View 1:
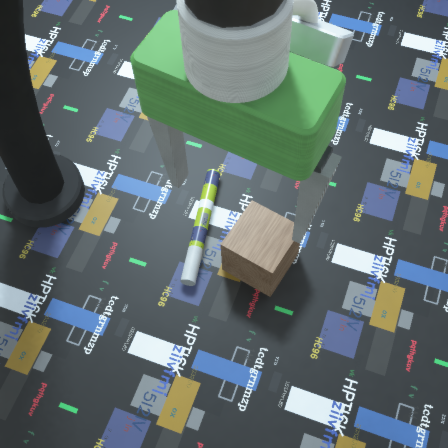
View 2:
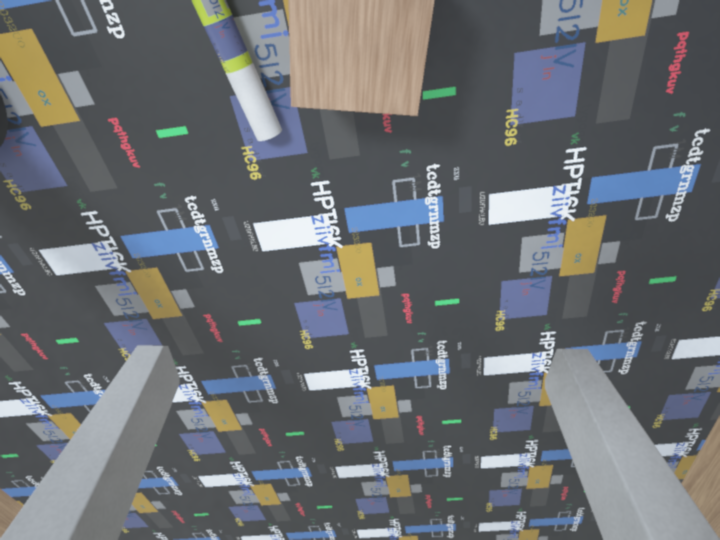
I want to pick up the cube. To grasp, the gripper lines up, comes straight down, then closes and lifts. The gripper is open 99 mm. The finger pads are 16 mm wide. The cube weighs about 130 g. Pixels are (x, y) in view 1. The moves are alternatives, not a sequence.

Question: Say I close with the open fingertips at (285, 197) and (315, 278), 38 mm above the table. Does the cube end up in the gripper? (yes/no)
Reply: no

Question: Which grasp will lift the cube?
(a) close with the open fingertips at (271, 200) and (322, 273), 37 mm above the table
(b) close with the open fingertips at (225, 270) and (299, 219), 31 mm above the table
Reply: (b)

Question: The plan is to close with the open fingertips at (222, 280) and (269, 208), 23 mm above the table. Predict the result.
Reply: It's held firmly, and lifts cleanly.

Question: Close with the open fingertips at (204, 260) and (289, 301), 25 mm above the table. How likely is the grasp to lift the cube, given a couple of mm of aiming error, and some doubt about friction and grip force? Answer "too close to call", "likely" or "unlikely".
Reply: too close to call

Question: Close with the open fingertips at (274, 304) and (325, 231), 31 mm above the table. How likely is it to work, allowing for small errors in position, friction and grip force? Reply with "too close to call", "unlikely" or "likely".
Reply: unlikely

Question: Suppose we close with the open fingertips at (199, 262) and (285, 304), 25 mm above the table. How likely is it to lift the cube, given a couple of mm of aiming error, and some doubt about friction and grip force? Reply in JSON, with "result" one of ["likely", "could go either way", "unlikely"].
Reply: {"result": "unlikely"}
